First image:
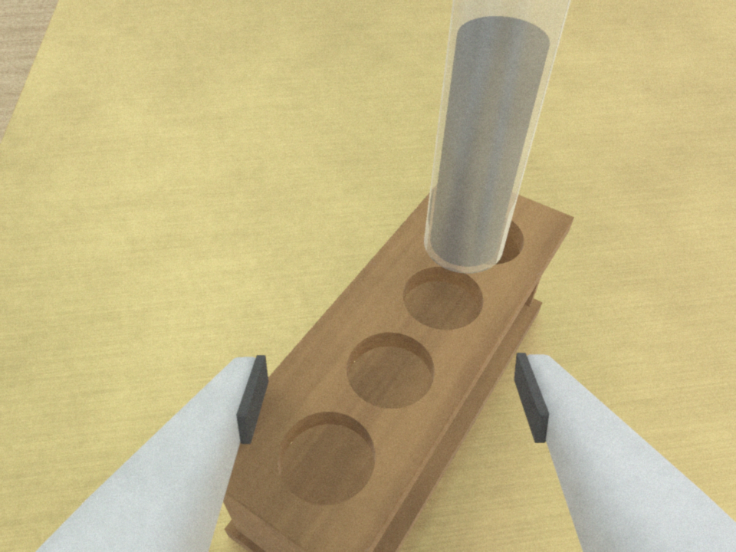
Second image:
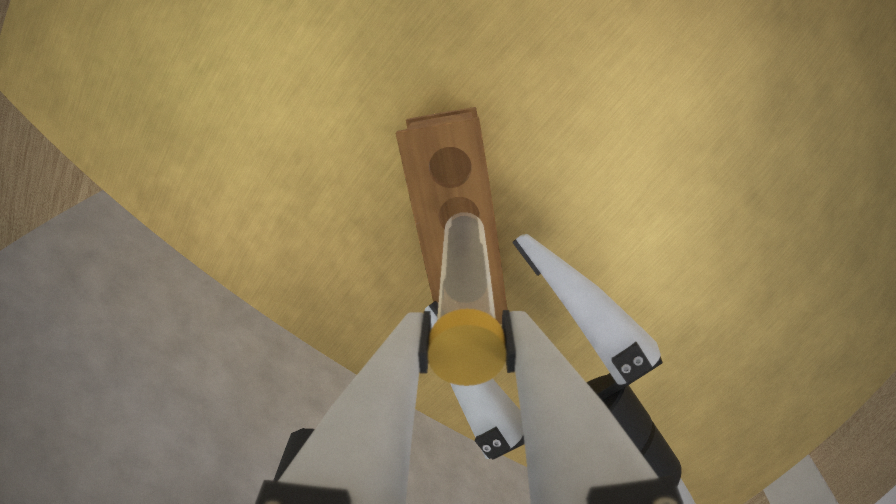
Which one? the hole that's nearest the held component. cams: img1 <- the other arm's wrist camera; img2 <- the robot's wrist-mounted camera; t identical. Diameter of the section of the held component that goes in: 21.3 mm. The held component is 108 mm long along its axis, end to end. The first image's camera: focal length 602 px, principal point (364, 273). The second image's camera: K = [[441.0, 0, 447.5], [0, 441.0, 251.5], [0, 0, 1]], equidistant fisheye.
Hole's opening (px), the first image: (442, 296)
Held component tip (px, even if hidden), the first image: (462, 245)
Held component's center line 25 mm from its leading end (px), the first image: (476, 174)
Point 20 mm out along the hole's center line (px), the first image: (450, 252)
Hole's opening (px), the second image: (459, 216)
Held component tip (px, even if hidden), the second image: (464, 230)
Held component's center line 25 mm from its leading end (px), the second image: (464, 249)
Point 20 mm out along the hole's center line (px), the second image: (458, 229)
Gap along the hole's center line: 24.1 mm
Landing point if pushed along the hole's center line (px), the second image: (464, 214)
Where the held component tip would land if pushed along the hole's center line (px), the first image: (452, 300)
